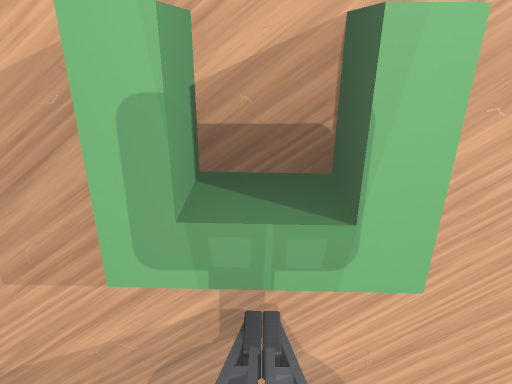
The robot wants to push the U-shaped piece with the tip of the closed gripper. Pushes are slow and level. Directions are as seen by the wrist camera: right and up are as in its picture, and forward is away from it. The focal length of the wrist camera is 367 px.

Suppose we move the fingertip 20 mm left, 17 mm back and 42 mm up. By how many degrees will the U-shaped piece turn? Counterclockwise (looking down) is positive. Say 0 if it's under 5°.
-16

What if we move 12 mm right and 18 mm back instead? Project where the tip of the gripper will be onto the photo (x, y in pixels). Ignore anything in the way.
[305, 346]

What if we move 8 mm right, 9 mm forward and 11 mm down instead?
[284, 344]
